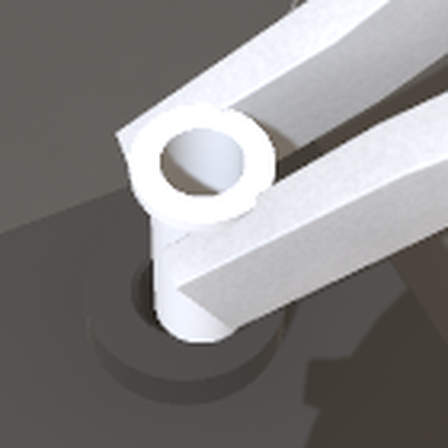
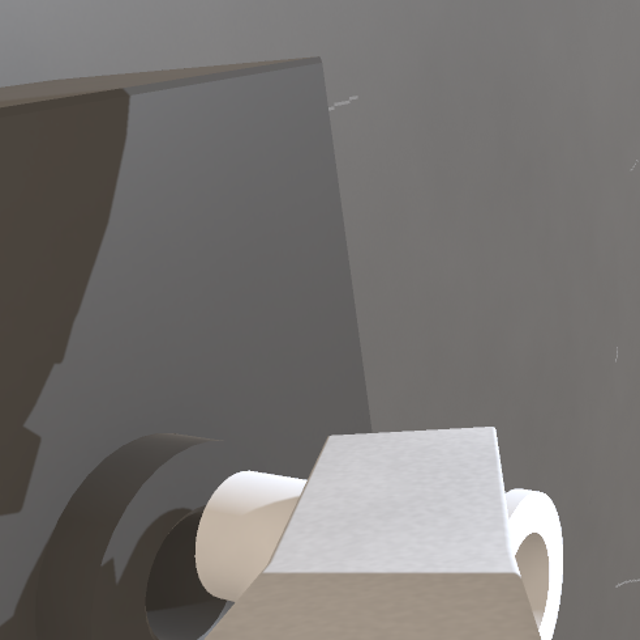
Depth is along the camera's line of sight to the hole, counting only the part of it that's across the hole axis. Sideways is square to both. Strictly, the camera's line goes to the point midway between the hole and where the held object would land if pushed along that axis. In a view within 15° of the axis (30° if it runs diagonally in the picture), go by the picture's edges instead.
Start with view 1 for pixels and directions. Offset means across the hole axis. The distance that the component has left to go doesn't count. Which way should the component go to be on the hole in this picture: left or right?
left
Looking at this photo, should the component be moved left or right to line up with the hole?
It should be moved left.
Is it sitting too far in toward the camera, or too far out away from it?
Too far in toward the camera
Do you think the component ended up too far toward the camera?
Yes
